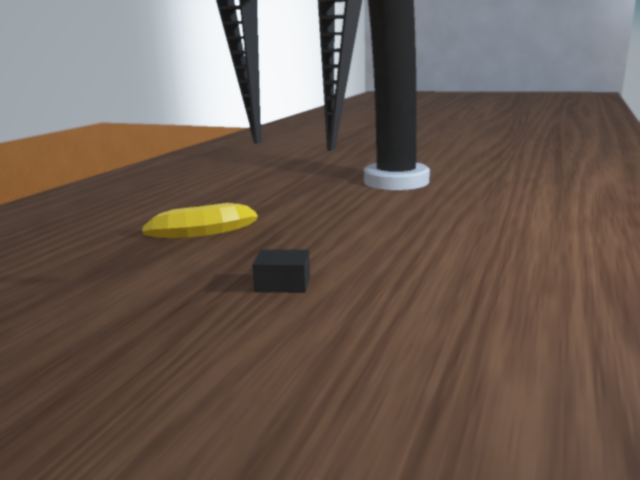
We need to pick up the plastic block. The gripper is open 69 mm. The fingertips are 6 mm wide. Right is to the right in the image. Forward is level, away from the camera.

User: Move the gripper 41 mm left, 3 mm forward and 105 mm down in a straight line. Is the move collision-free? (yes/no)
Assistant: no
